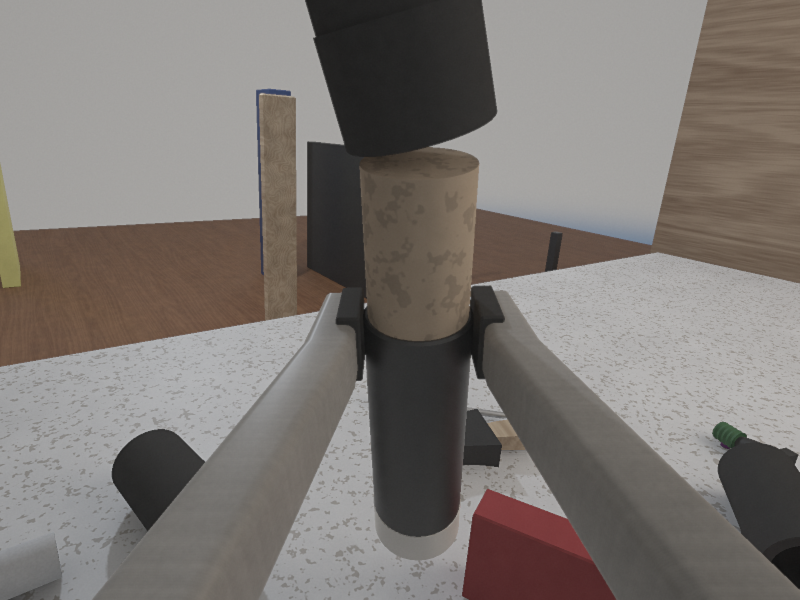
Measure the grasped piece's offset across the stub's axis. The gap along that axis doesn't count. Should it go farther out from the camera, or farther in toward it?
Farther in toward the camera, 4.9 mm.

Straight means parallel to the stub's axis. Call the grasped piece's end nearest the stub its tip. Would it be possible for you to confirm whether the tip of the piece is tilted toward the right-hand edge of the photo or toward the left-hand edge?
It is tilted toward the right-hand edge.

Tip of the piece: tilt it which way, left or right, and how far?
13° to the left
